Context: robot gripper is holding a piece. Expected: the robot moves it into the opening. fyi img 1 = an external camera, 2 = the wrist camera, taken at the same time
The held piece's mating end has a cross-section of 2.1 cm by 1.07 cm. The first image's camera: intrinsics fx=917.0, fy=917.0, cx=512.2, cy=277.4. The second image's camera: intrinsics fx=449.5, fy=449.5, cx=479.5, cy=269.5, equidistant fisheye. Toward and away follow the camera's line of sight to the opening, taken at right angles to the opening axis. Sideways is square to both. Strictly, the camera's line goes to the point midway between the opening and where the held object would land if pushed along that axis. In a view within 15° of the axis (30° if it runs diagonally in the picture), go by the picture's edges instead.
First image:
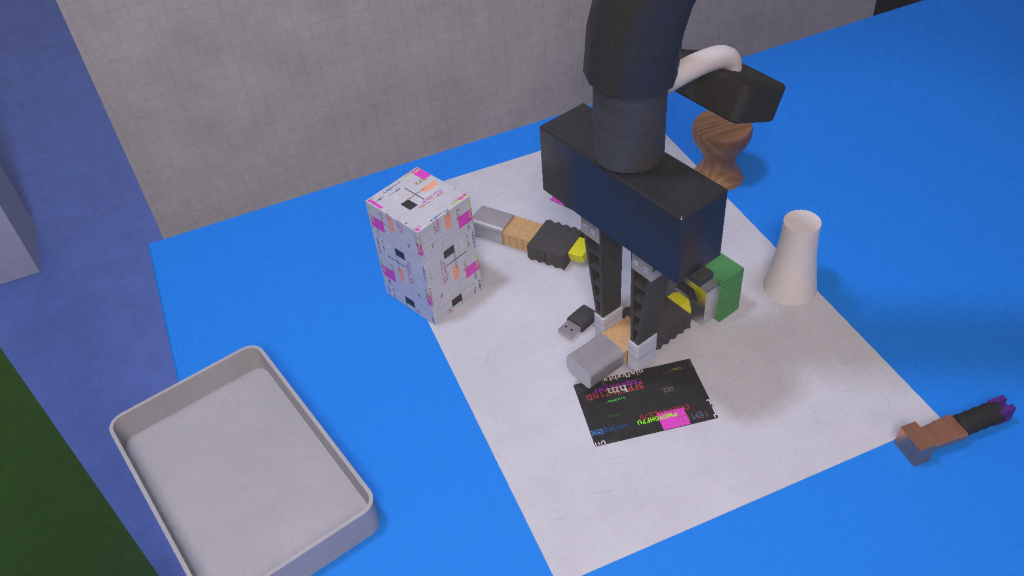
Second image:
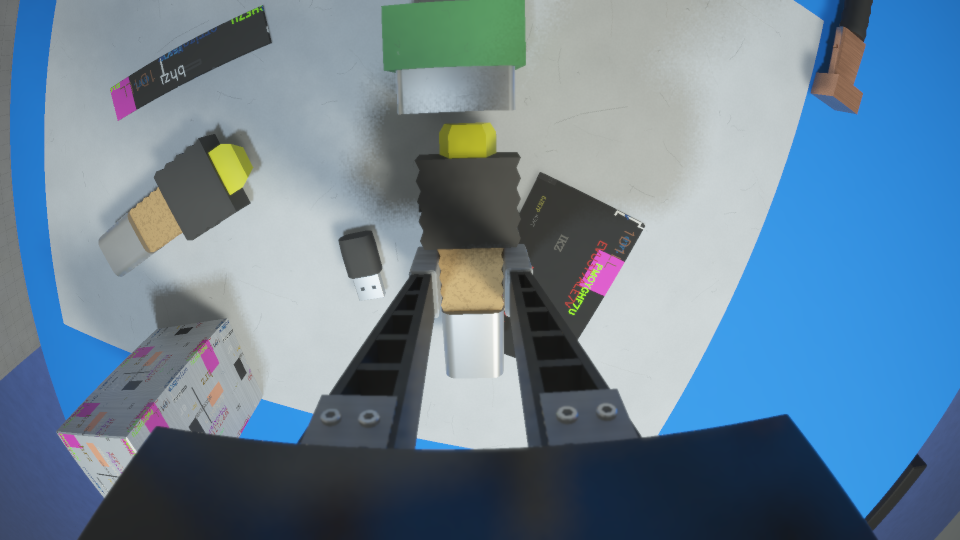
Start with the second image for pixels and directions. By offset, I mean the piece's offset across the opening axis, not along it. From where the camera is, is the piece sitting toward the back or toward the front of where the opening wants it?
back

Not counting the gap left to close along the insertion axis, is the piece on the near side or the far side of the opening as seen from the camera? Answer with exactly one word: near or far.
far

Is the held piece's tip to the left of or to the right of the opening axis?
right

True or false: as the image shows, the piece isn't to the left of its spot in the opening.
True

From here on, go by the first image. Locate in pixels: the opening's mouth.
(686, 290)

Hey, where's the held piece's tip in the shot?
(683, 299)

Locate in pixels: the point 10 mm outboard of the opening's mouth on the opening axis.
(676, 297)

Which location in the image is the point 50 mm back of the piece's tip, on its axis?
(633, 334)

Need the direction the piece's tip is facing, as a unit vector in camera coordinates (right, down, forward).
[0.78, -0.47, 0.41]

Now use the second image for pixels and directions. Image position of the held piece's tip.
(466, 123)

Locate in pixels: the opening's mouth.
(460, 109)

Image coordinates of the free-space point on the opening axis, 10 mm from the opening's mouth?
(460, 138)

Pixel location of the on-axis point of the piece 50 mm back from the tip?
(471, 256)

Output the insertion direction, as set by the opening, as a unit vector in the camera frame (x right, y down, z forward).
[-0.02, -0.92, -0.39]

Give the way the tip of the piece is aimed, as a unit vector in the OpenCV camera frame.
[-0.02, -0.92, -0.39]

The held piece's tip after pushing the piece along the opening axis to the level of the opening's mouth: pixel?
(466, 109)

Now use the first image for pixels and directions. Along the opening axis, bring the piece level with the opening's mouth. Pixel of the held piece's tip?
(688, 296)
